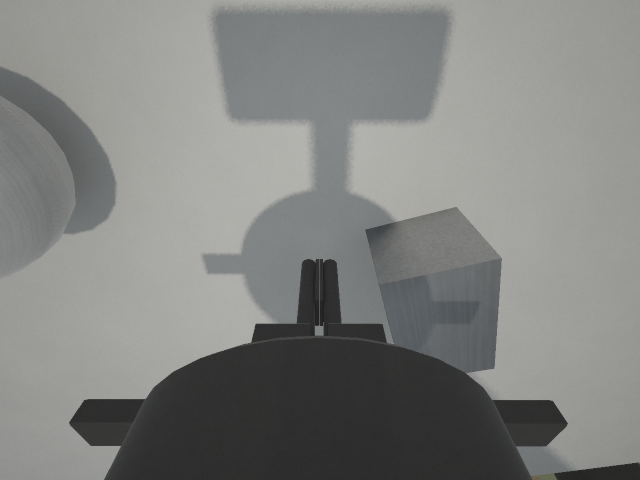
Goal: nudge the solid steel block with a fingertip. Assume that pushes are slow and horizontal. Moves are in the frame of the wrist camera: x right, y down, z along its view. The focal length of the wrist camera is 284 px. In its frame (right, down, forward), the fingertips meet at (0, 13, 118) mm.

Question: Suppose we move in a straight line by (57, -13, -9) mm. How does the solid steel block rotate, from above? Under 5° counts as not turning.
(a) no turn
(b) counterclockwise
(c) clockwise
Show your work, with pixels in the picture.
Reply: The push goes from (319, 271) to (466, 239).
In the picture, it goes mostly right.
The center of mass is at (429, 298).
The push's line passes above the center of mass.
Pushing right, above the center of mass, turns it clockwise.
Answer: c
